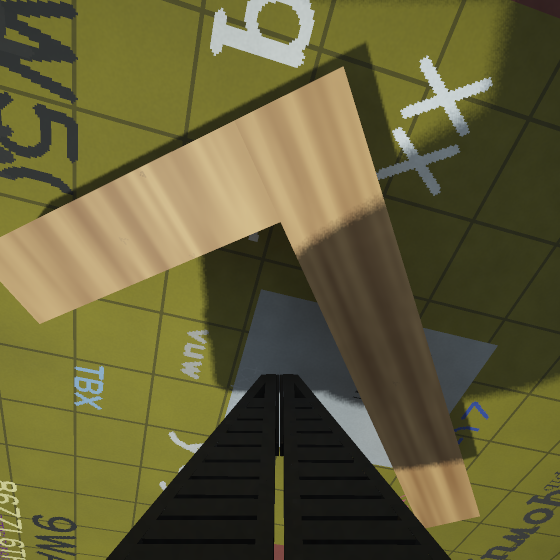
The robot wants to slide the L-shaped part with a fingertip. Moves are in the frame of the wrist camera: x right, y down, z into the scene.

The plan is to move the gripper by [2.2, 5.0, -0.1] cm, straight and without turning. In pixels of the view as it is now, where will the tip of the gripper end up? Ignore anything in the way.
[354, 552]

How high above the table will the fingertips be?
3.7 cm

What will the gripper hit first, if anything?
Nothing

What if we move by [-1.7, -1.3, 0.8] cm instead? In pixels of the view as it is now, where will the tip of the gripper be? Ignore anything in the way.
[226, 332]

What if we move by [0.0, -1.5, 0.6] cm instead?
[279, 327]

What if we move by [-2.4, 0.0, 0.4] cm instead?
[200, 377]
